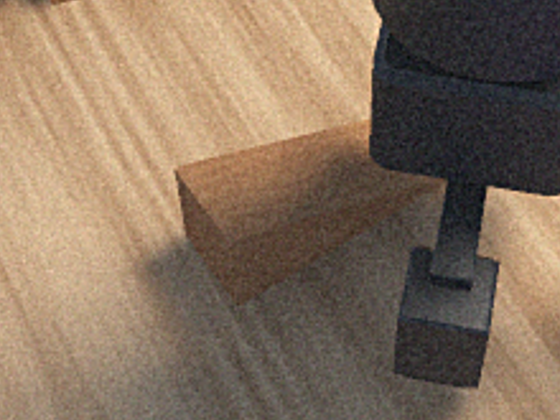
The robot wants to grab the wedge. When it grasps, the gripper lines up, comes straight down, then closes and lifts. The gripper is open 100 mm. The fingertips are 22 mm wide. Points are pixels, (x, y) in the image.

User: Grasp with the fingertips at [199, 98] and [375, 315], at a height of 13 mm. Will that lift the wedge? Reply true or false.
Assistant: true
